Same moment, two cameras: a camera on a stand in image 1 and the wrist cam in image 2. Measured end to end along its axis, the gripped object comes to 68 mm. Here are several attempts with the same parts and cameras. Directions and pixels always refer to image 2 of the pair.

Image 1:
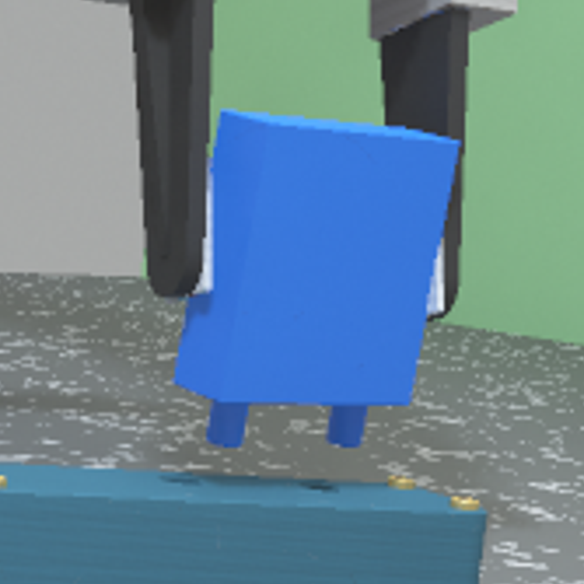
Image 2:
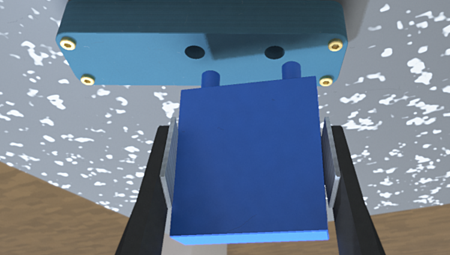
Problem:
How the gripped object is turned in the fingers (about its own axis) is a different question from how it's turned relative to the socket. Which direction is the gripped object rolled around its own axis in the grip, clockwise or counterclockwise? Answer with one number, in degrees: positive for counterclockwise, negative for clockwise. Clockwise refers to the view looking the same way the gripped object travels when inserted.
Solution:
11

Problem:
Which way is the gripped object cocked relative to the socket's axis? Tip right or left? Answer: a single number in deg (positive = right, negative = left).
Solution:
-1

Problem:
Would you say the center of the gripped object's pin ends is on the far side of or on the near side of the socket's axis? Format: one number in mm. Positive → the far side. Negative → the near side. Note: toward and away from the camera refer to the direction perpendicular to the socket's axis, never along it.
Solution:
0.2

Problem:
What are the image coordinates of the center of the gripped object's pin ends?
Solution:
[250, 70]

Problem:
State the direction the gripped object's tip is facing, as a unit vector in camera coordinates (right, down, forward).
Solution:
[0.00, -0.91, 0.42]

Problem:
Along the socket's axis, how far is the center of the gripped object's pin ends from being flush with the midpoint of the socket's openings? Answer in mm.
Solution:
9.0 mm

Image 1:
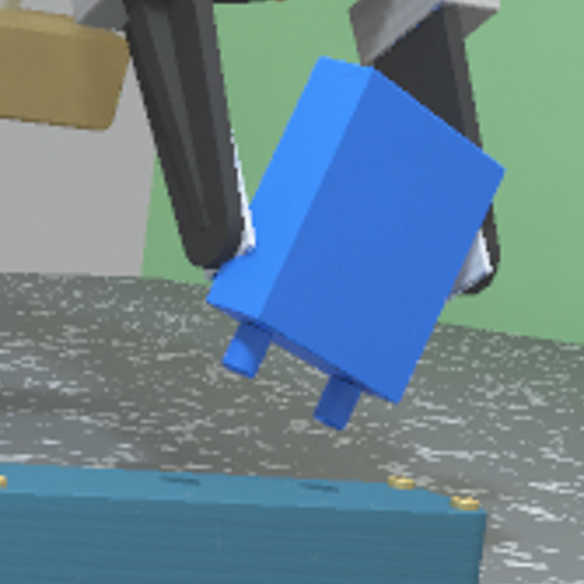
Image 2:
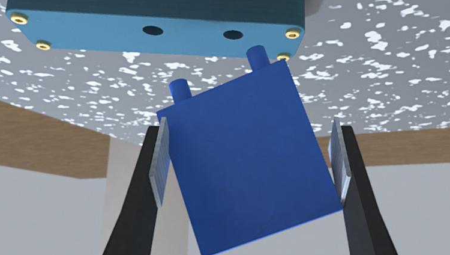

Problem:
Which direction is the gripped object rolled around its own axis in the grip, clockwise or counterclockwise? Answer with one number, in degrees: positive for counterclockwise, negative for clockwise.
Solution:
13

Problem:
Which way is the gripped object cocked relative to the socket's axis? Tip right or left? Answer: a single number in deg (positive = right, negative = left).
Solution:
-20

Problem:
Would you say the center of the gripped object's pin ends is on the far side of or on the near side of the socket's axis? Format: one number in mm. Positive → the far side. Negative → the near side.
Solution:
-7.9

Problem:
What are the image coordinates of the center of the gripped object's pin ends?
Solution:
[215, 65]

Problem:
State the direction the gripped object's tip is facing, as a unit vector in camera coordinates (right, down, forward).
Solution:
[-0.33, -0.92, 0.19]

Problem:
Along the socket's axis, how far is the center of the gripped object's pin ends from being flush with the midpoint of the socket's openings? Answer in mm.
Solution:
17.5 mm

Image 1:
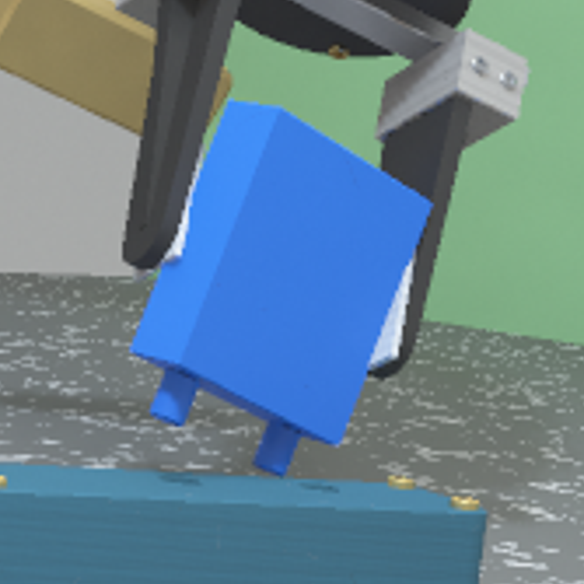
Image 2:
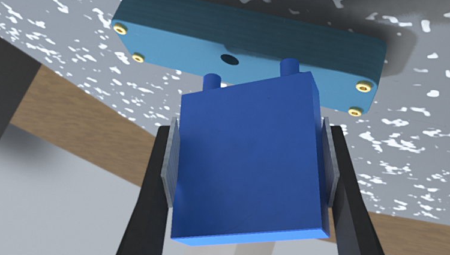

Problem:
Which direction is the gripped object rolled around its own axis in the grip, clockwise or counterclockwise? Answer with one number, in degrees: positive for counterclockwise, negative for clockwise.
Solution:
19

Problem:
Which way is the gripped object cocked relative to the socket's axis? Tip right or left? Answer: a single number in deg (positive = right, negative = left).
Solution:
-17

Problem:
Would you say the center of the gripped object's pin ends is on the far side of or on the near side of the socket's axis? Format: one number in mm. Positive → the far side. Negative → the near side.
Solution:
-6.0

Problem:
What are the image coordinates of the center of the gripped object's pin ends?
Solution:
[249, 70]

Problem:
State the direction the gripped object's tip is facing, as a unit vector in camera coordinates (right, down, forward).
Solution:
[0.00, -0.91, 0.42]

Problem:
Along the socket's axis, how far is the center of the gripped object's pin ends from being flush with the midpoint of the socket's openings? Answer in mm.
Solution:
6.5 mm

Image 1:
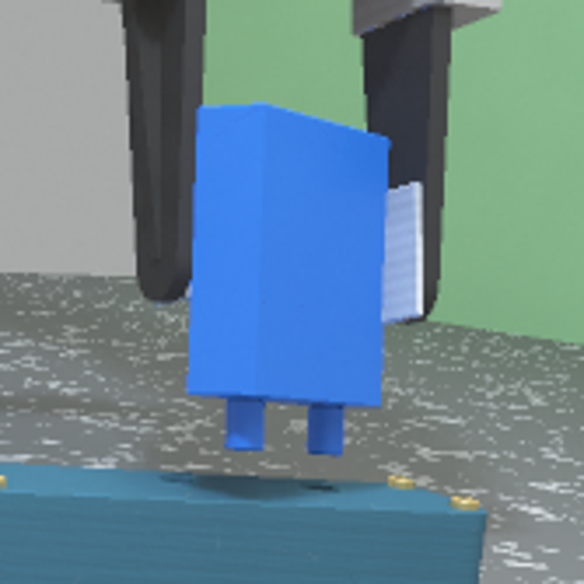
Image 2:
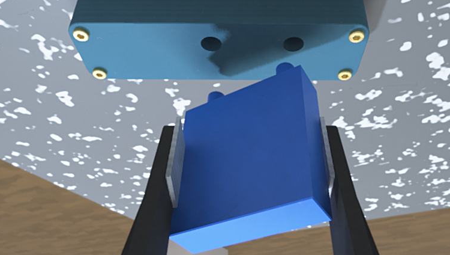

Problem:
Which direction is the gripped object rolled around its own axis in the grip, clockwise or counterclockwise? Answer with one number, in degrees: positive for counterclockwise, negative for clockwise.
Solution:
30

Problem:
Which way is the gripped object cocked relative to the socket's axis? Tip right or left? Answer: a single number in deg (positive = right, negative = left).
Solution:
1

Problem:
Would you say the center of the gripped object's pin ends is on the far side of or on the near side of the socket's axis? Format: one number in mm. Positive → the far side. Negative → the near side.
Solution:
14.0

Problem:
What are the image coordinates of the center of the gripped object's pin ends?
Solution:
[249, 83]

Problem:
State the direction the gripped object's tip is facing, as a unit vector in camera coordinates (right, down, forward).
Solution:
[0.01, -0.76, 0.65]

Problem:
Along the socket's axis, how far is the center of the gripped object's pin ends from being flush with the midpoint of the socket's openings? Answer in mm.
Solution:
9.0 mm

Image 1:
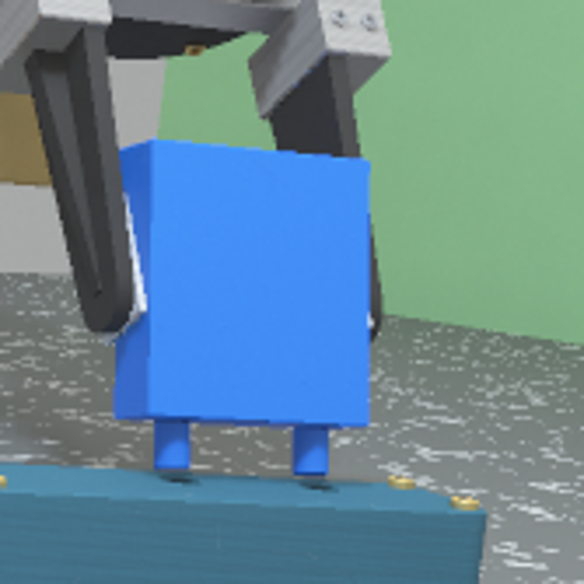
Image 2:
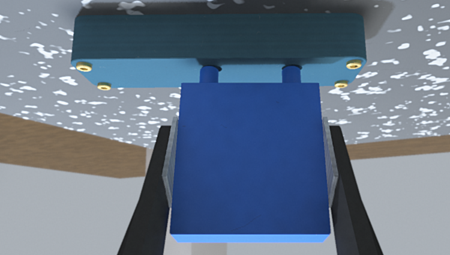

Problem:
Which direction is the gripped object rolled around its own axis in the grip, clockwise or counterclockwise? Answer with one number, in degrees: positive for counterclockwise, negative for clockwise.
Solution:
0

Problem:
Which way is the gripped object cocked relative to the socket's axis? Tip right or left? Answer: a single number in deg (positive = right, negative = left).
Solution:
0

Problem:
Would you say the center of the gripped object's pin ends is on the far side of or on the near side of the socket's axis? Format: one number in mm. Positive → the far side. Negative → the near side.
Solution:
-2.8

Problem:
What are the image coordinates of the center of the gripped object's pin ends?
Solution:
[250, 70]

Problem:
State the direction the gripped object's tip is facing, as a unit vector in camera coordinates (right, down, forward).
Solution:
[0.00, -0.91, 0.42]

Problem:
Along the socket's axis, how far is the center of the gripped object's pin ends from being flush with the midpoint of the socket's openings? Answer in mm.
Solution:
1.8 mm

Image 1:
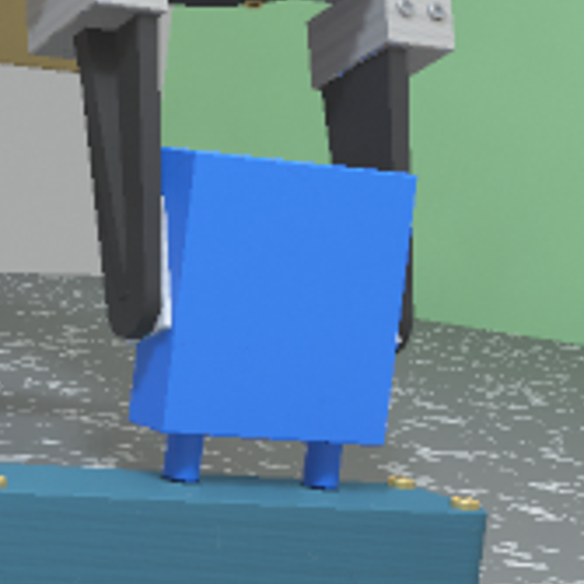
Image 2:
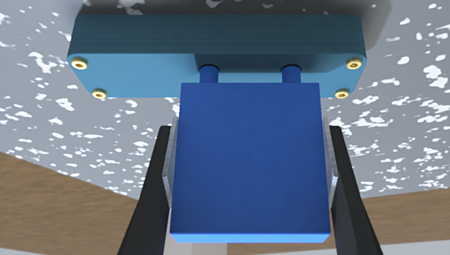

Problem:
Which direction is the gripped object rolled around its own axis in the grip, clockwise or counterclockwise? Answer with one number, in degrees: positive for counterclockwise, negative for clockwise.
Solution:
0

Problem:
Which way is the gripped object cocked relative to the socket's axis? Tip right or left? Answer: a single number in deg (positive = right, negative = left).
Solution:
0

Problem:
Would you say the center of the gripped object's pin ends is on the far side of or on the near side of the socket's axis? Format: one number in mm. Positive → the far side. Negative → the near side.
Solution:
0.0

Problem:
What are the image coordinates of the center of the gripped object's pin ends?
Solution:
[250, 70]

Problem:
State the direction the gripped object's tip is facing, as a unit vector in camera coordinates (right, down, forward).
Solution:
[0.00, -0.91, 0.42]

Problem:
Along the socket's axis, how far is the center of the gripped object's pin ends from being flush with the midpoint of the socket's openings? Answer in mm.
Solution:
0.2 mm
